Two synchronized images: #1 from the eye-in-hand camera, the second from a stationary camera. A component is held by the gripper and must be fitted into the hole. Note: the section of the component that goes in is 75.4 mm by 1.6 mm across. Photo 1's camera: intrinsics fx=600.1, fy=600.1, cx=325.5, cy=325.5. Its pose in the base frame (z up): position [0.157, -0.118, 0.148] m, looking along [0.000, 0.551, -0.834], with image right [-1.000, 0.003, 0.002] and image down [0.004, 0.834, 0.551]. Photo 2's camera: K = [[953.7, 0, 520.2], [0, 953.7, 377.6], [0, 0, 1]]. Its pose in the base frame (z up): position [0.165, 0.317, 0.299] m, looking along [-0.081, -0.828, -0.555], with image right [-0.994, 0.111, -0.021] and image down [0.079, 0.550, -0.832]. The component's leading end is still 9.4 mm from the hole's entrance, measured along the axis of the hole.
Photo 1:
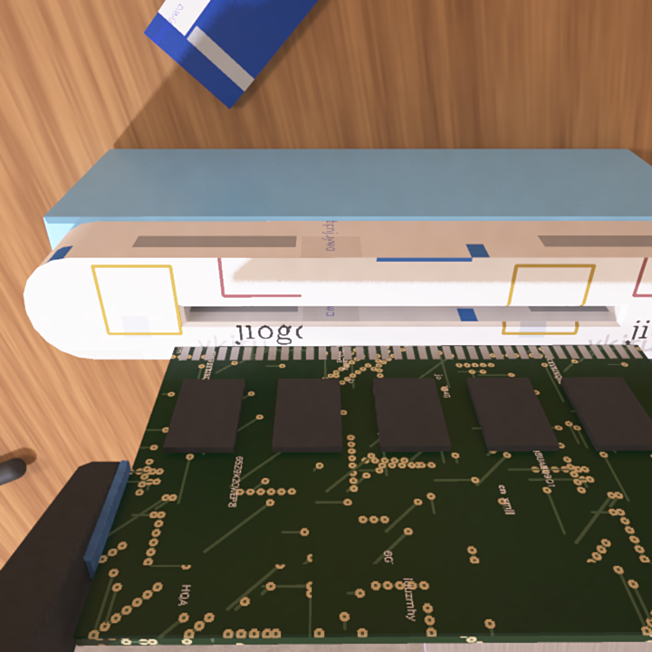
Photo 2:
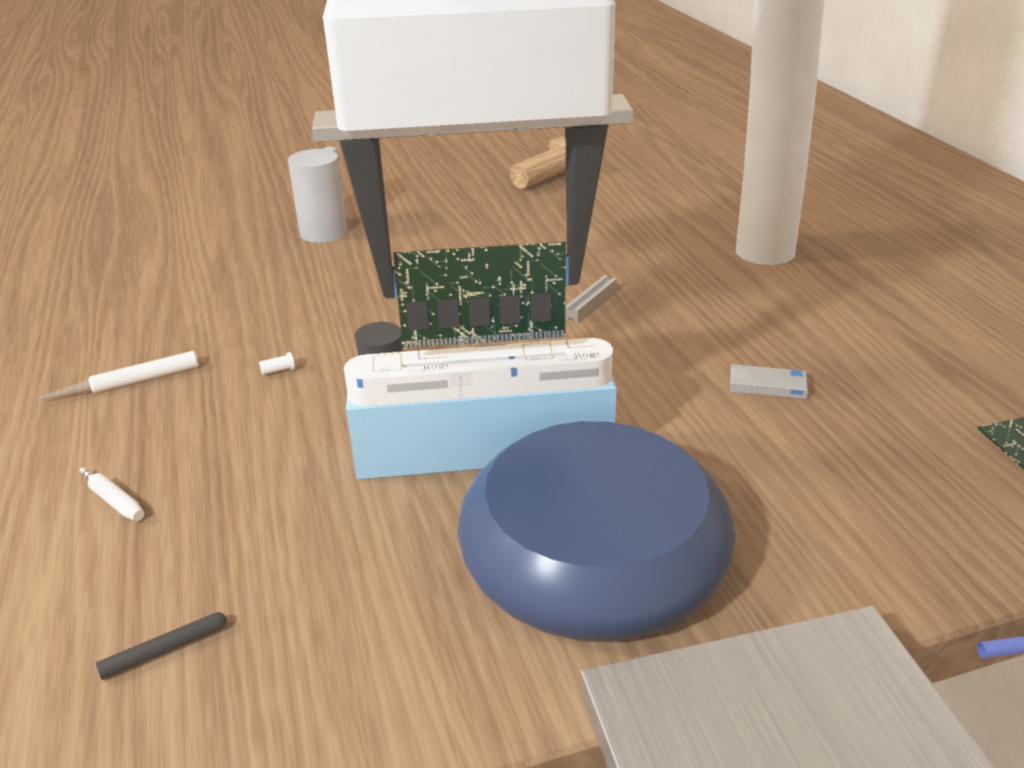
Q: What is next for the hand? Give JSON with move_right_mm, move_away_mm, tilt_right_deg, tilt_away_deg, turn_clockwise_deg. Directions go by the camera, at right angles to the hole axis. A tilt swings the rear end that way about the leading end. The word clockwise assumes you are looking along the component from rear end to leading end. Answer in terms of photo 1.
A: {"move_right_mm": 0.5, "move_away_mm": -0.3, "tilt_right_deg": 0, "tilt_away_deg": 0, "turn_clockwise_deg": 0}
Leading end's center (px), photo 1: [406, 348]
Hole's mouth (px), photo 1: [402, 315]
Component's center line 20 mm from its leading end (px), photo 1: [423, 434]
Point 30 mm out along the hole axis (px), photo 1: [426, 435]
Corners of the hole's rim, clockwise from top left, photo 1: [182, 308], [623, 307], [618, 323], [185, 323]
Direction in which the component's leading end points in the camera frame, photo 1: [-0.01, -0.55, 0.83]
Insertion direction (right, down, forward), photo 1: [0.00, -0.55, 0.83]
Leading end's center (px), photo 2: [484, 342]
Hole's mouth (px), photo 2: [486, 358]
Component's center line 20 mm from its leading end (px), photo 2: [482, 304]
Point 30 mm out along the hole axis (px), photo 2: [483, 302]
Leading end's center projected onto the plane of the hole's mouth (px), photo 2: [485, 359]
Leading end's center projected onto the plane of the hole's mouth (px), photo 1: [400, 317]
